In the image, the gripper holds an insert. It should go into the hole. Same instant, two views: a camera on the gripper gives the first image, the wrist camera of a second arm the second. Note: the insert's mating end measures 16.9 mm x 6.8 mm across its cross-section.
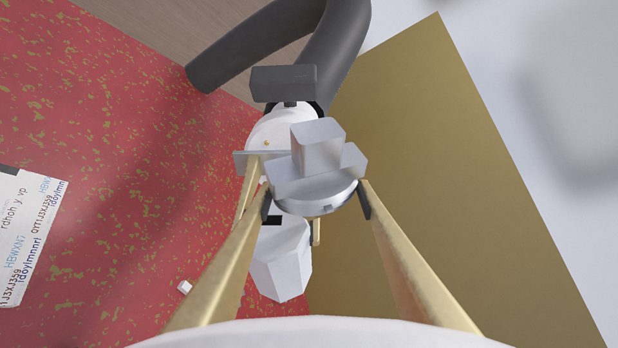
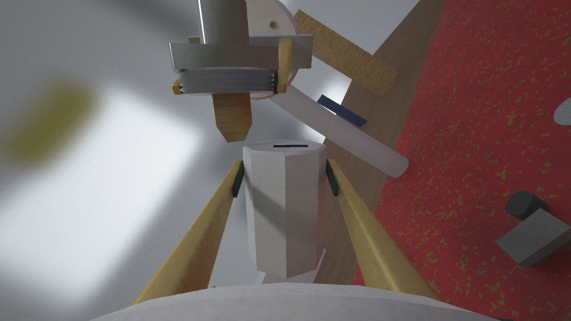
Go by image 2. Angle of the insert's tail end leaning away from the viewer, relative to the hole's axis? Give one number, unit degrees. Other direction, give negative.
-1
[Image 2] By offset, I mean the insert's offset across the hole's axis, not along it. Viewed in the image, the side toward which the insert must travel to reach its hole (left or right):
Right
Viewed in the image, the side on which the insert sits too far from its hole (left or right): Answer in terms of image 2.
Left
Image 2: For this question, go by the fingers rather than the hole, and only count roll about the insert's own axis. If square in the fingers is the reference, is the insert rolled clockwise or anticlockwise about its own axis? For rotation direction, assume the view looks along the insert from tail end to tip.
Anticlockwise
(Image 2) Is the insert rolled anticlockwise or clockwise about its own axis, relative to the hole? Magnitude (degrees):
21° anticlockwise
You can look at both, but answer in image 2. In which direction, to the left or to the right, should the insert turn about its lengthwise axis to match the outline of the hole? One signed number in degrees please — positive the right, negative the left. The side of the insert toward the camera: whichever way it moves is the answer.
-21
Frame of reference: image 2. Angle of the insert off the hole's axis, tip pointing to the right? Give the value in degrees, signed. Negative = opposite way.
2
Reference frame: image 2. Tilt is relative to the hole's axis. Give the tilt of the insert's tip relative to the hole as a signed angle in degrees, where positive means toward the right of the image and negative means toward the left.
+2°
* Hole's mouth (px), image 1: (267, 220)
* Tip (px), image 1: (314, 216)
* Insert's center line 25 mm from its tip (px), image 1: (315, 186)
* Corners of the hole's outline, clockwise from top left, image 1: (253, 215), (282, 214), (281, 225), (251, 225)
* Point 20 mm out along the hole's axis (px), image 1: (261, 198)
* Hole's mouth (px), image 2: (290, 146)
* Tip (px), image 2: (235, 141)
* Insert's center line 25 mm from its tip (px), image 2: (229, 87)
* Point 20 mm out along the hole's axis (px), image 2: (290, 104)
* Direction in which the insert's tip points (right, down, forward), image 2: [0.05, 0.96, 0.27]
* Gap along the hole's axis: 3 mm
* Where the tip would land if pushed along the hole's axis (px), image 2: (235, 146)
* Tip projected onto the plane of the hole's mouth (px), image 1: (314, 219)
